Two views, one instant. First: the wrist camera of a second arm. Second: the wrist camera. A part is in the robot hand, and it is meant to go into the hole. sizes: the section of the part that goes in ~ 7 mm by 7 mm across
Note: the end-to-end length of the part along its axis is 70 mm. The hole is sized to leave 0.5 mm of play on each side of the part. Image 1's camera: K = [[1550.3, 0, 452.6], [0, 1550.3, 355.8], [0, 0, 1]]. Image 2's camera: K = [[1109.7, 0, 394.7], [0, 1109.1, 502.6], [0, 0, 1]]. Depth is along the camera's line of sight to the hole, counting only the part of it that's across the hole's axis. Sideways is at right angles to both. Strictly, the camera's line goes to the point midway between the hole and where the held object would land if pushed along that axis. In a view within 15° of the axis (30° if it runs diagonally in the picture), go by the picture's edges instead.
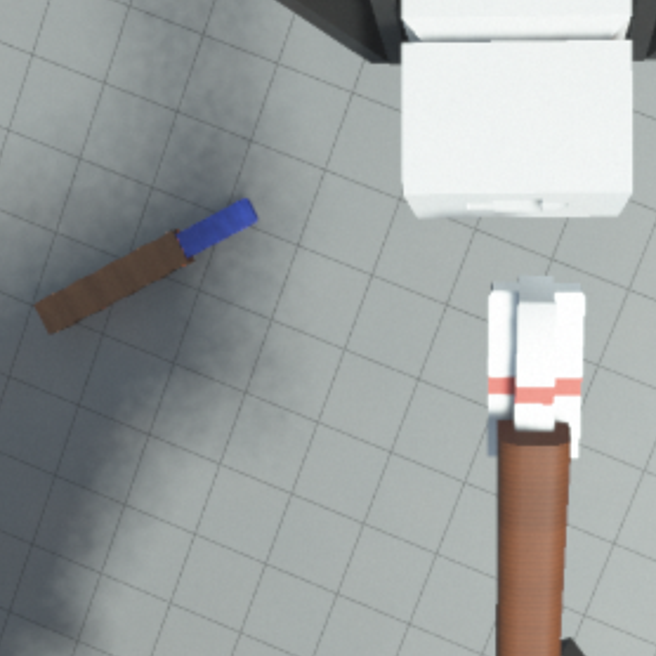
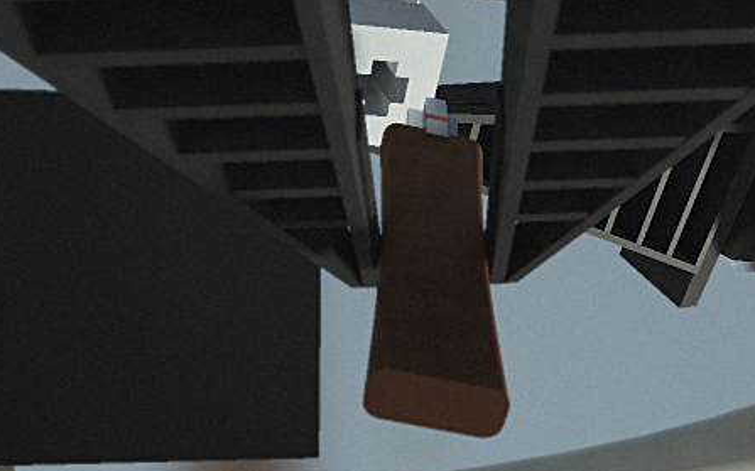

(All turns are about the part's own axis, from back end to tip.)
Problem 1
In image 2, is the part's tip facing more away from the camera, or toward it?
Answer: away
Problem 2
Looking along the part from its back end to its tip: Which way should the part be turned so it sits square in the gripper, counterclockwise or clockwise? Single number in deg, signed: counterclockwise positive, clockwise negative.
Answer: 15
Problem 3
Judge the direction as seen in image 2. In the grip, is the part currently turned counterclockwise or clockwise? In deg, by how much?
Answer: 15 degrees clockwise
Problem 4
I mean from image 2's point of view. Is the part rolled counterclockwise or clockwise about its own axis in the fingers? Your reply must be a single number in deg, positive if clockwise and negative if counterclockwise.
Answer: 15
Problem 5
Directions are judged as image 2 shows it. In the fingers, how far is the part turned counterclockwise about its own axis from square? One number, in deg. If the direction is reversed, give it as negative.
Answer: -15
